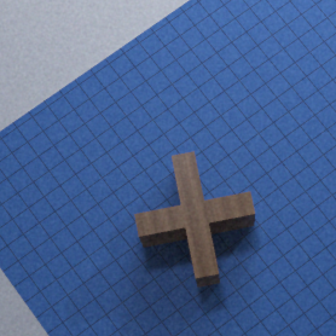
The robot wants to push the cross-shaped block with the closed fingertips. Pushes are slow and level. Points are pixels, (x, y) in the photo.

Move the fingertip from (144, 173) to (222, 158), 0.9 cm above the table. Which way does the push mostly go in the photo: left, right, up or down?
right

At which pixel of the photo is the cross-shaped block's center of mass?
(195, 220)

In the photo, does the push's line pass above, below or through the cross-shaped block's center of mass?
Above it

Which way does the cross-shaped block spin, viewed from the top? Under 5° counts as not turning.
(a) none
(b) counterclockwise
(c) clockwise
c
